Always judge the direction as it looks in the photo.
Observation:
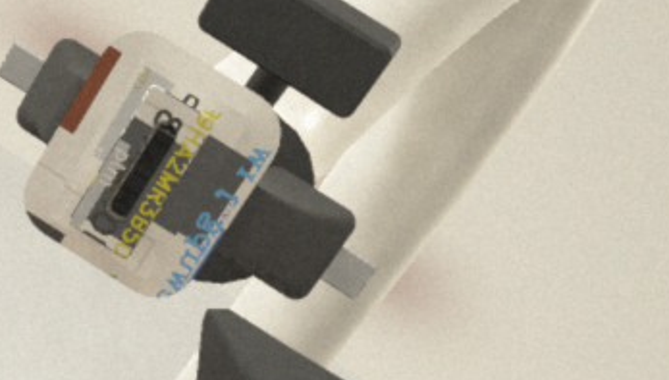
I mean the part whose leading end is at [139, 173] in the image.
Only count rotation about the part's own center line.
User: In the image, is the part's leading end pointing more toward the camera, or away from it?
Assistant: toward
